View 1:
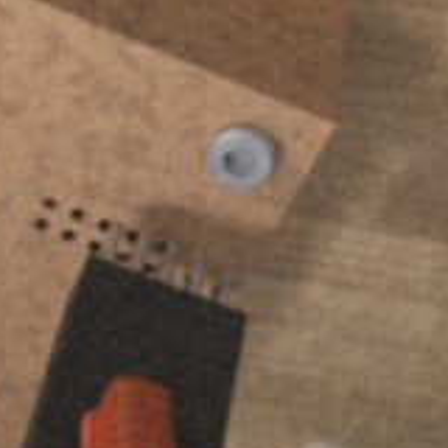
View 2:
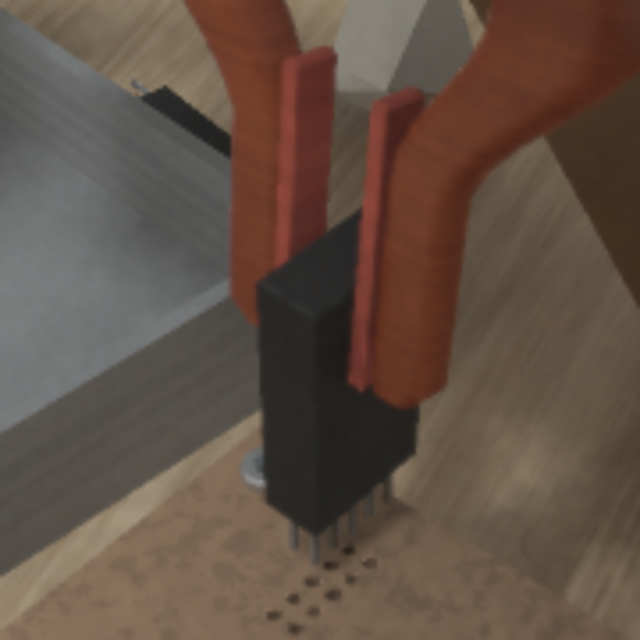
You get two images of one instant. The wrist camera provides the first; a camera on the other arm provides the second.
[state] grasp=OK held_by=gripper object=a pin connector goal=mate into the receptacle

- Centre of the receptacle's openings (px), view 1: (100, 237)
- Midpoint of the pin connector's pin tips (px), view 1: (168, 256)
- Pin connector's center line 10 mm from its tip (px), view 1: (147, 340)
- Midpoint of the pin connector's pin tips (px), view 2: (341, 522)
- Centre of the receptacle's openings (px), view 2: (322, 587)
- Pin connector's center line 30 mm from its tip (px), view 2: (345, 274)
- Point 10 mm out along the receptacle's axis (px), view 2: (314, 513)
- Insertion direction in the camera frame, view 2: [0.00, 0.61, 0.79]
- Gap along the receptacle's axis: 2 mm
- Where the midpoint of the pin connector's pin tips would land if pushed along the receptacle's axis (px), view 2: (342, 538)
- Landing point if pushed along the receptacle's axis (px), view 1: (172, 240)
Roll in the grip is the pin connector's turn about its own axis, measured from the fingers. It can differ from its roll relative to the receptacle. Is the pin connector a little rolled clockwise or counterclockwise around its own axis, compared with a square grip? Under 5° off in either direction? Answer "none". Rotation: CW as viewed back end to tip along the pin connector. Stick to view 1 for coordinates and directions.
none
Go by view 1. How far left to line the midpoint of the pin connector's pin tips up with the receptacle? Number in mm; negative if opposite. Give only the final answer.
6
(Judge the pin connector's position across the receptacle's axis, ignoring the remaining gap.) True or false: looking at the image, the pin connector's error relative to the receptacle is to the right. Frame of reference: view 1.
True
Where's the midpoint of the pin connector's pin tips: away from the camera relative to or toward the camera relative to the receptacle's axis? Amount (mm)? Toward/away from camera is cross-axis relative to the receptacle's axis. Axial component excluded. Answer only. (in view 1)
Toward, 2 mm
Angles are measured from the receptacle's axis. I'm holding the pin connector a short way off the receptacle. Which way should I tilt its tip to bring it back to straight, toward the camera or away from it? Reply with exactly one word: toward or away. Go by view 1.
away
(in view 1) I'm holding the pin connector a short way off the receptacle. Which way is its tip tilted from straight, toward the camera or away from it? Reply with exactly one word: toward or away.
toward
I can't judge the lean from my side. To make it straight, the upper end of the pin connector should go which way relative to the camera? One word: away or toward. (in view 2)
away
